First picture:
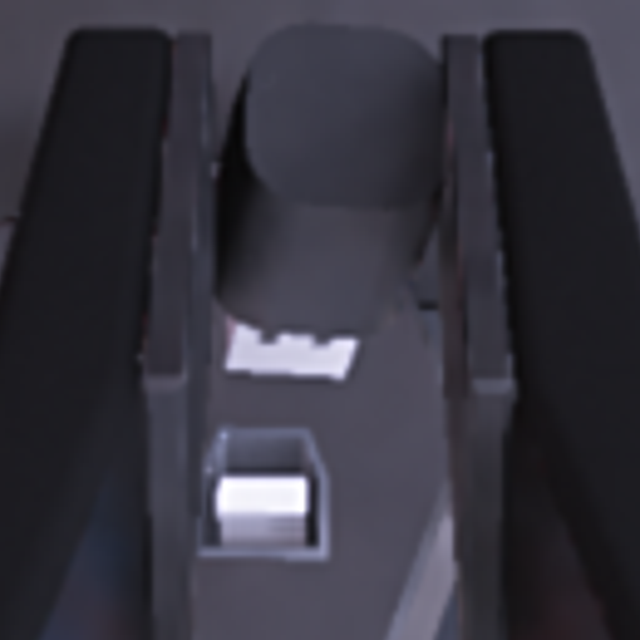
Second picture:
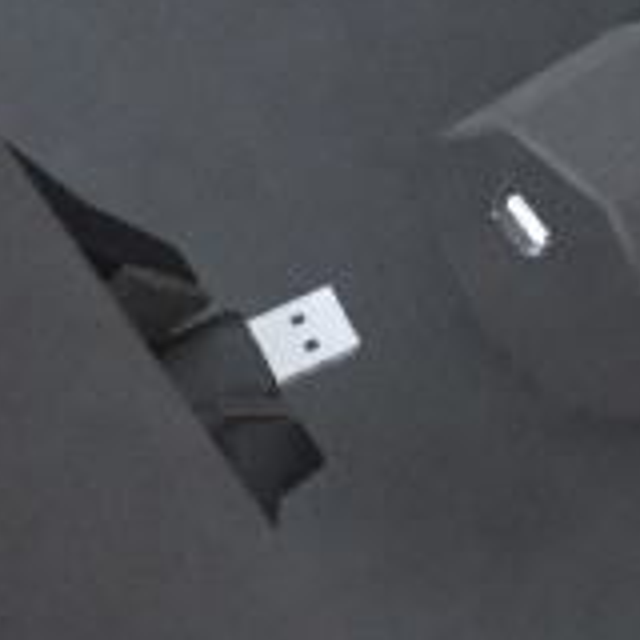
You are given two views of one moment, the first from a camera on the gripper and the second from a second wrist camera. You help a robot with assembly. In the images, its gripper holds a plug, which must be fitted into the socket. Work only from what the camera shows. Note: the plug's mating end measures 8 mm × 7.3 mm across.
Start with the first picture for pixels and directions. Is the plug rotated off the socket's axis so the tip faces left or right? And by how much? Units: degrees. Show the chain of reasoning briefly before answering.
Tip at (285, 318)
30 mm back along its center line: (347, 116)
If it were straight, that would be at (279, 116)
The difference has a component of 68.1 px right
At about 16.71 px/mm, that's 68.1 / 16.71 = 4.1 mm
Its rear end leans asin(4.1 / 30) = 8° that way, so its tip points left
So: Left, 8°

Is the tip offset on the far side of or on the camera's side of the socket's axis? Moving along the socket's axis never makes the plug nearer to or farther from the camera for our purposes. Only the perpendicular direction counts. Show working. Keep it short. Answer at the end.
The first picture: tip at (285, 318), socket at (262, 491)
The second picture: tip at (339, 323), socket at (519, 223)
Let g be the gap along the axis, d the offset away from the first picture's camera, and s the offset to the right in the first picture
s ≈ 2.1 mm
In the first picture it looks 10.4 mm out along the axis: 0.31 g + 0.95 d - 0.02 s = 10.4
In the second picture it looks 24.5 mm out along the axis: 0.87 g + 0.48 d + 0.1 s = 24.5
Solving: g = 26.7 mm, d = 2.3 mm
So: Far side

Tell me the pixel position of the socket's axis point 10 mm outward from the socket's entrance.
(259, 442)

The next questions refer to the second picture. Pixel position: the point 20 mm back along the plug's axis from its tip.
(193, 390)

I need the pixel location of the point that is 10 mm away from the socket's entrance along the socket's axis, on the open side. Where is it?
(459, 262)

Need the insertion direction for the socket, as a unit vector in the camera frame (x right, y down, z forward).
[0.80, -0.51, 0.31]

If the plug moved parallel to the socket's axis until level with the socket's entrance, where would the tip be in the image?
(504, 217)

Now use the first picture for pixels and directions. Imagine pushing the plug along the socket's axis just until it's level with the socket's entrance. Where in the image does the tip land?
(289, 460)

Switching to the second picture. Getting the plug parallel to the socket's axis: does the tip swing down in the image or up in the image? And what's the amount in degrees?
Up, 8°

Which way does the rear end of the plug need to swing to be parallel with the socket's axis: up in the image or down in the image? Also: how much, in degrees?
Down, 8°

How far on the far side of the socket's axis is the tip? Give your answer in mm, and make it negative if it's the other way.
+2.5

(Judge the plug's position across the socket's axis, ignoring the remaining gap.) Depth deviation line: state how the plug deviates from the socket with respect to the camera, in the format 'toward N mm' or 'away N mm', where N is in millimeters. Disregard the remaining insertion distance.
away 2.5 mm
